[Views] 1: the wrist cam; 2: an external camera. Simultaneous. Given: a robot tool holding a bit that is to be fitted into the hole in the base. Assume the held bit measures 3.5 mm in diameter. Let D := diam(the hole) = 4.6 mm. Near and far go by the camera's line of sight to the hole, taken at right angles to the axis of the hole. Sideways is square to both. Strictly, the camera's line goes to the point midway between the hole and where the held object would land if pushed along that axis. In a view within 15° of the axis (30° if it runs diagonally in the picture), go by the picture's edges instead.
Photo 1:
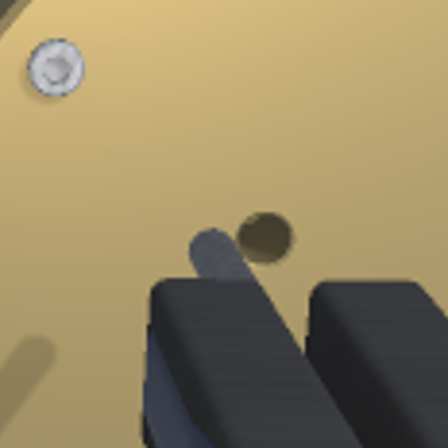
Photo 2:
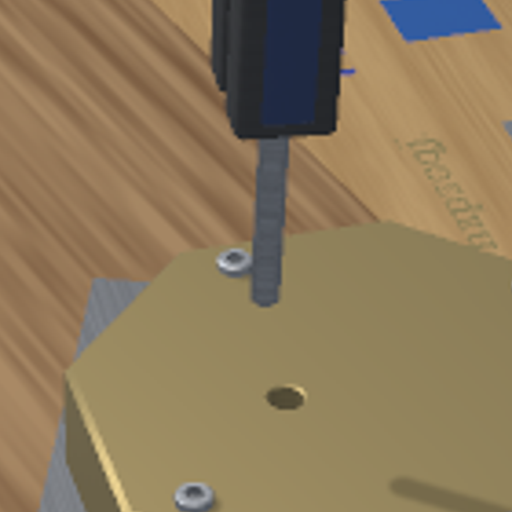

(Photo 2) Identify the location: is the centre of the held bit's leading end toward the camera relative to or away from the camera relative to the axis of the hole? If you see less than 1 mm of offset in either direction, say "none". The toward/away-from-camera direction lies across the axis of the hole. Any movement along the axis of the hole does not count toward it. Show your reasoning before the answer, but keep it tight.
Photo 2: leading end at (264,300), hole at (286,397)
Photo 1: leading end at (210,249), hole at (264,240)
Let g be the gap along the axis, d the offset away from photo 2's camera, and s the offset to the right in photo 2
s ≈ -3.3 mm
In photo 2 it looks 11.2 mm out along the axis: 0.79 g + 0.61 d = 11.2
In photo 1 it looks -3.8 mm across the axis (right is positive): 0.73 d - 0.69 s = -3.8
Solving: g = 20.6 mm, d = -8.3 mm
Answer: Toward
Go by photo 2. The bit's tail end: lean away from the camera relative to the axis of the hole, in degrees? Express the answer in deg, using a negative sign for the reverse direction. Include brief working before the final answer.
If it were straight, the bit would be seen about 54° from end-on
It's seen about 57° from end-on
Its tail end leans 57 - 54 = 3° away from the camera, so its leading end points toward the camera
Answer: +3
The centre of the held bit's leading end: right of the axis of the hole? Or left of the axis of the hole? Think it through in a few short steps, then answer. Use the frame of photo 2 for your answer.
Leading end at (264,300), hole at (286,397)
Gap along the axis ≈ 20.6 mm
Pushed straight in, it lands at (258,437)
Its miss has a component of 26.1 px left
Scale that way ≈ 8.02 px/mm
Offset = 26.1 / 8.02 = 3.3 mm
Answer: Left
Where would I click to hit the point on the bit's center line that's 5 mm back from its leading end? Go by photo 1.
(222,269)
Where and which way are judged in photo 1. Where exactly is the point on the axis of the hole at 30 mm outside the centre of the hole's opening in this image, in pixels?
(325,353)
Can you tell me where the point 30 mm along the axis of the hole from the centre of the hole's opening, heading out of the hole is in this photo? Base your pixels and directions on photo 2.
(298,193)
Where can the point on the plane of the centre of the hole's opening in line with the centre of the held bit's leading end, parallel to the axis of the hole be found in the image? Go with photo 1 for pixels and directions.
(180,182)
